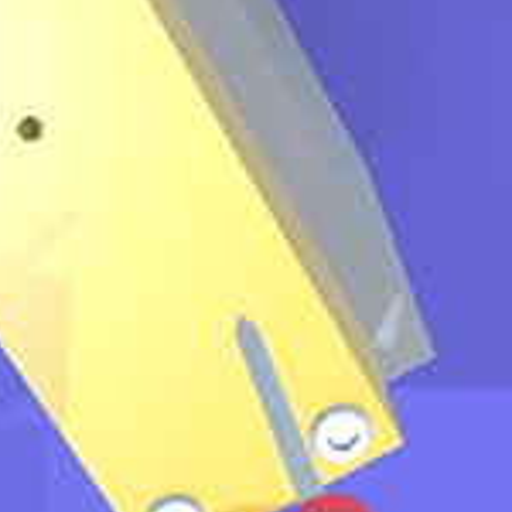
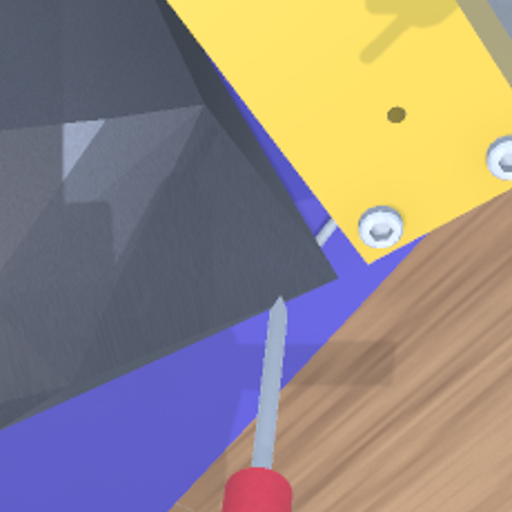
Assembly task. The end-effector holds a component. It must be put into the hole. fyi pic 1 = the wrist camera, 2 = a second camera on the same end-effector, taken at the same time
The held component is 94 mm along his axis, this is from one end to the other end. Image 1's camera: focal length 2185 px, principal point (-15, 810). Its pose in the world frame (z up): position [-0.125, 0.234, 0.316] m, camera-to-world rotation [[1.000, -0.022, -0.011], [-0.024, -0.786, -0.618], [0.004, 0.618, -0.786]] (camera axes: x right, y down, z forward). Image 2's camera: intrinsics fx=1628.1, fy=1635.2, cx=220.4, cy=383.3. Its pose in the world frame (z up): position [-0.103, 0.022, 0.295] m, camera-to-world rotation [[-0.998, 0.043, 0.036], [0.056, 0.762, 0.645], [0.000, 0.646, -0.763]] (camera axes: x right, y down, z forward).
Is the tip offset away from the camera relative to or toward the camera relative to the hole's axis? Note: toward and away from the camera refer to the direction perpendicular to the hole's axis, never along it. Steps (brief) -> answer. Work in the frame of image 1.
Image 1: tip at (240, 315), hole at (30, 129)
Image 2: tip at (280, 297), hole at (396, 115)
Let g be the gap along the axis, d the offset away from image 1's camera, and s the offset to the right in image 1
s ≈ 17.8 mm
In image 1 it looks 17.4 mm out along the axis: 0.36 g + 0.93 d - 0.1 s = 17.4
In image 2 it looks 19.7 mm out along the axis: 0.52 g - 0.85 d = 19.7
Solving: g = 43.9 mm, d = 3.6 mm
Final answer: Away

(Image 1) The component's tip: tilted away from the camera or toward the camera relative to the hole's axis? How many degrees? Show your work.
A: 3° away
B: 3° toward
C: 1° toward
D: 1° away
Tip at (240, 315)
30 mm back along its center line: (309, 490)
If it were straight, that would be at (276, 480)
The difference has a component of 16.0 px away from the camera
At about 10.82 px/mm, that's 16.0 / 10.82 = 1.5 mm
Its rear end leans asin(1.5 / 30) = 3° that way, so its tip points toward the camera
Final answer: B

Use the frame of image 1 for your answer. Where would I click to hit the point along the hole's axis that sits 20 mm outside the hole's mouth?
(34, 204)

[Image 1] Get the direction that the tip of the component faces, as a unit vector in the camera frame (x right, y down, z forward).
[-0.10, -0.64, 0.76]

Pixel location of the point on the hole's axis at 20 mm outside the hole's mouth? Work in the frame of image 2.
(408, 191)

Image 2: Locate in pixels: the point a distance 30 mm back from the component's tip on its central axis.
(262, 454)

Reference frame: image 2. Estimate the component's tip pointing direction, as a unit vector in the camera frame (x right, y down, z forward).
[0.09, -0.62, 0.78]

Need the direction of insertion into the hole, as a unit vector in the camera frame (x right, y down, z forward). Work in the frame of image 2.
[0.00, -0.65, 0.76]

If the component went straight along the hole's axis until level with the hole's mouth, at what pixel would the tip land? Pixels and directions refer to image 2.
(272, 114)

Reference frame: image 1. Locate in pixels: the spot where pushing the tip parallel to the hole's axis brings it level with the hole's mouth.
(200, 134)
